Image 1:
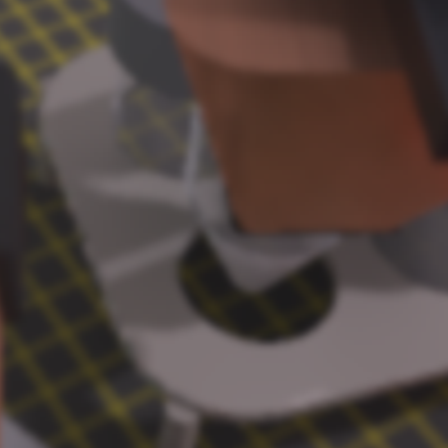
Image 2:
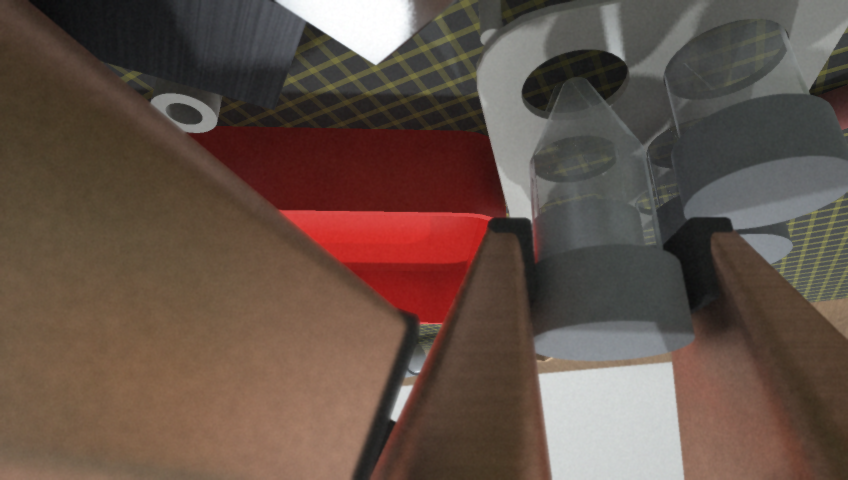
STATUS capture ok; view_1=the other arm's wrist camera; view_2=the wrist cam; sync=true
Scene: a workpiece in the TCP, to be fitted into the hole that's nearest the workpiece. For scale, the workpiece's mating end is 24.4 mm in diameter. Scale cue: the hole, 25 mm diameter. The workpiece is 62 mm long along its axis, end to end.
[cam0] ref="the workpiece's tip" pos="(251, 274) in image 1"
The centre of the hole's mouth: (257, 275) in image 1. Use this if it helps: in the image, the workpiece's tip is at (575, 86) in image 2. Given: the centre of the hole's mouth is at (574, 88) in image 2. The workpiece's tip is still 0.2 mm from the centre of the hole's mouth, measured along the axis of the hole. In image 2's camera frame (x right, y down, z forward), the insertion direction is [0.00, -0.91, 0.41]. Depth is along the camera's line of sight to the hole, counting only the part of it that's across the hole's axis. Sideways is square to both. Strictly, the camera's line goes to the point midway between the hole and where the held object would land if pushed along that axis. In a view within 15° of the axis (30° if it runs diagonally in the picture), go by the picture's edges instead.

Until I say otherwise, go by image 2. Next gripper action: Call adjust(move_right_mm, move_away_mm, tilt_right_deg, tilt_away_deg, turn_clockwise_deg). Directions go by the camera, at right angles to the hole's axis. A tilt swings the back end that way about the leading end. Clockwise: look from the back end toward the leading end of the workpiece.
adjust(-0.3, 1.0, 1, 1, 0)
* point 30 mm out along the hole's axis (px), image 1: (290, 145)
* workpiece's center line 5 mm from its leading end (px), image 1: (255, 255)
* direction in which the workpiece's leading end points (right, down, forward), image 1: [-0.03, 0.66, 0.75]
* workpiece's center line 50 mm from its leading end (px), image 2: (600, 284)
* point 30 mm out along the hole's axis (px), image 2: (590, 198)
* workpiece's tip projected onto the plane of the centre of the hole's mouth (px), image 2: (575, 85)
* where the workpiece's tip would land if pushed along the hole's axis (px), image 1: (251, 275)

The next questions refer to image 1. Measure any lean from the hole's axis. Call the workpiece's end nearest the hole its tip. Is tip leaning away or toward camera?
away

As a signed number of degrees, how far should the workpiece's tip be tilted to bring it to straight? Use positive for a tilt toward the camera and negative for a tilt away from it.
+2°

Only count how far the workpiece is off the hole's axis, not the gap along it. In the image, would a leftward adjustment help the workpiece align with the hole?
No

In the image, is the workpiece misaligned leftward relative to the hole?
Yes
